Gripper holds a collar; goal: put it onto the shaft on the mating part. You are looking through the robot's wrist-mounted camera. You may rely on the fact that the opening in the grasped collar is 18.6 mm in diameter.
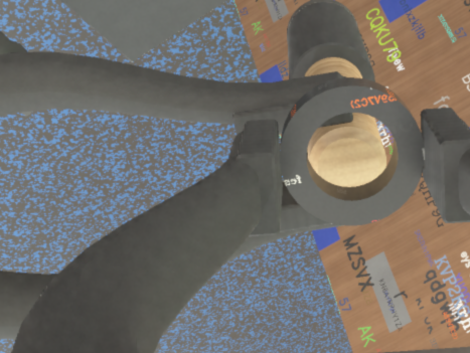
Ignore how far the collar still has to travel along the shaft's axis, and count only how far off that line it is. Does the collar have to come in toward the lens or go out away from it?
out
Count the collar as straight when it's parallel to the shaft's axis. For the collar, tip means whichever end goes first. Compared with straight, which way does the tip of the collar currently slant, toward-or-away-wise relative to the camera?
Away from the camera
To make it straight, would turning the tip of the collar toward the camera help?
Yes
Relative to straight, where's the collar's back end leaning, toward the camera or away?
It's leaning toward the camera.
